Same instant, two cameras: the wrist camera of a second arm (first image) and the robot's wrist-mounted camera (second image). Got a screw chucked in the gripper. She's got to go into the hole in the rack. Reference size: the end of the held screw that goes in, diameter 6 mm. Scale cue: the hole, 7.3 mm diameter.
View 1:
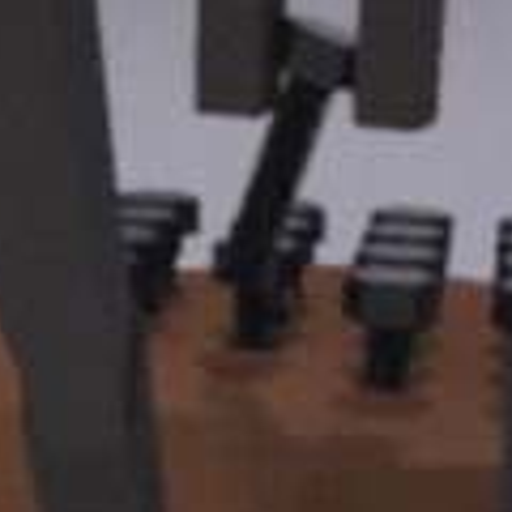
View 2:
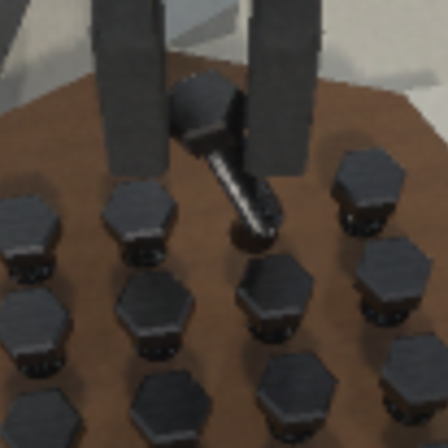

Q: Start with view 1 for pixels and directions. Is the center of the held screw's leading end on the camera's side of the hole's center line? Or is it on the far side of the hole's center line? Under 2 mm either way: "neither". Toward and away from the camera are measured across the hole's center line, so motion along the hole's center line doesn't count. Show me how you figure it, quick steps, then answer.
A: View 1: tip at (239, 282), hole at (239, 373)
View 2: tip at (265, 219), hole at (253, 232)
Let g be the gap along the axis, d the offset away from view 1's camera, and s the offset to the right in view 1
s ≈ -0.4 mm
In view 1 it looks 9.9 mm out along the axis: 0.97 g + 0.23 d = 9.9
In view 2 it looks 2.0 mm out along the axis: 0.5 g - 0.81 d - 0.29 s = 2.0
Solving: g = 9.4 mm, d = 3.5 mm
=> far side

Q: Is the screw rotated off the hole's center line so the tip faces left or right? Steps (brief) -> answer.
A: Tip at (239, 282)
20 mm back along its center line: (300, 109)
If it were straight, that would be at (245, 94)
The difference has a component of 55.6 px right
At about 9.4 px/mm, that's 55.6 / 9.4 = 5.9 mm
Its tail end leans asin(5.9 / 20) = 17° that way, so its tip points left
=> left

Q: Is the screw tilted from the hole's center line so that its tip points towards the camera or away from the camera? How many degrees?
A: away, 6°
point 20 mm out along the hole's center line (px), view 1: (245, 189)
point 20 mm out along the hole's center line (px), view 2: (257, 158)
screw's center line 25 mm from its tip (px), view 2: (208, 118)
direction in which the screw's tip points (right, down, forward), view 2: [0.31, 0.51, 0.80]
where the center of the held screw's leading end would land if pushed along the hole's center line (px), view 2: (262, 251)
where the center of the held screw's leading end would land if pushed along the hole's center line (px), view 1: (236, 366)
